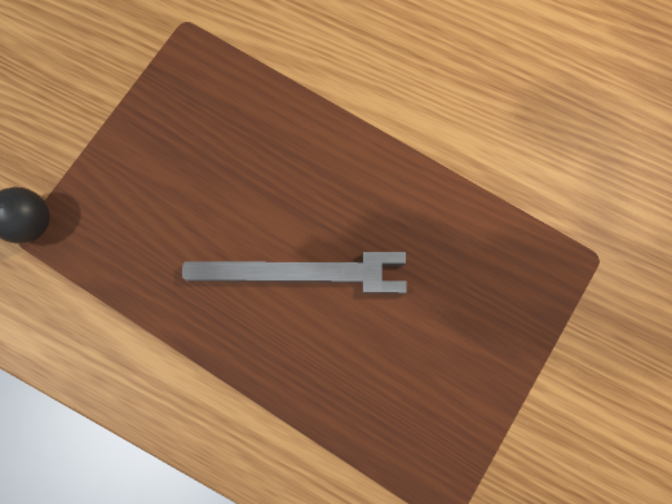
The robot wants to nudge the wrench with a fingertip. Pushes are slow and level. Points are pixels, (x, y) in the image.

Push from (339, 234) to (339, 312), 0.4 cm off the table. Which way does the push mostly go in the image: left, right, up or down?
down

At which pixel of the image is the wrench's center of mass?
(304, 272)

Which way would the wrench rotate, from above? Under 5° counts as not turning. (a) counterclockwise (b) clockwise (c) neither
b
